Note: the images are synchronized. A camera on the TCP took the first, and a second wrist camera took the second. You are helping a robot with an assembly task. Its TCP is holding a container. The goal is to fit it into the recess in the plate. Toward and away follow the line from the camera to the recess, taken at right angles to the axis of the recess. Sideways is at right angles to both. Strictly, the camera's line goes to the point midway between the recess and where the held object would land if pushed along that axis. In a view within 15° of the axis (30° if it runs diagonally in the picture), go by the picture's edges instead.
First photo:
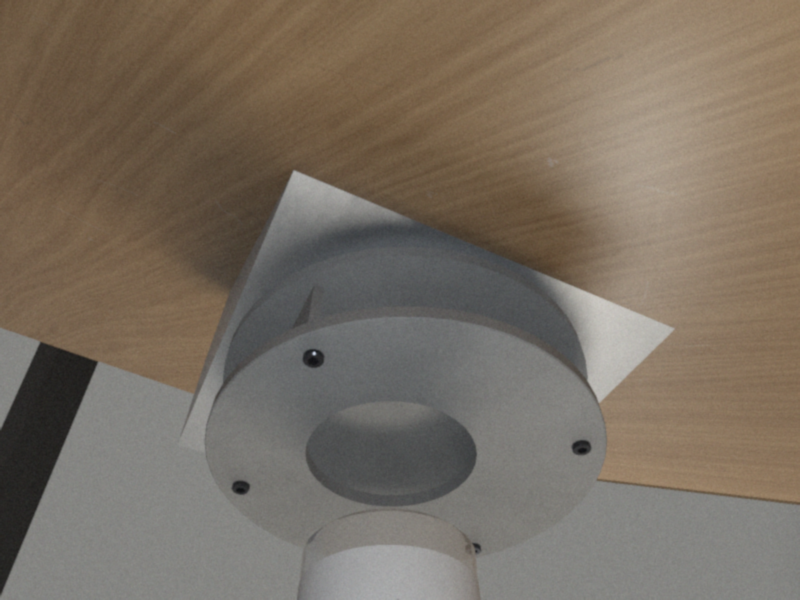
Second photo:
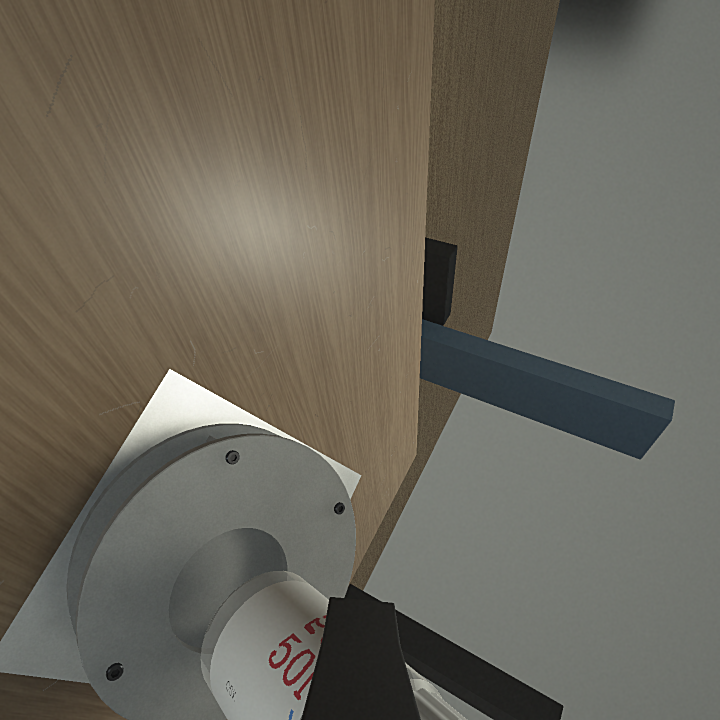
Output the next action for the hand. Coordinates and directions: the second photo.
It's lined up and straight, so slide it straight in.
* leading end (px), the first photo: (389, 552)
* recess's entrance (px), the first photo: (391, 458)
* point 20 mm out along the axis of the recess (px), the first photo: (390, 517)
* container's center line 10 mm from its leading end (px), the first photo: (388, 590)
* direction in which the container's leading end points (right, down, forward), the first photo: [-0.01, -0.63, 0.77]
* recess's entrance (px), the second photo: (232, 589)
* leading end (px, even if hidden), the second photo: (260, 631)
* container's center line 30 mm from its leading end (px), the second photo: (303, 680)
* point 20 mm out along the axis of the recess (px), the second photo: (253, 613)
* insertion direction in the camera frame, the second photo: [-0.61, -0.06, 0.79]
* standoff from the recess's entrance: 31.8 mm
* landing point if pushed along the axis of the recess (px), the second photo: (226, 591)
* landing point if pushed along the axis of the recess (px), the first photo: (390, 452)
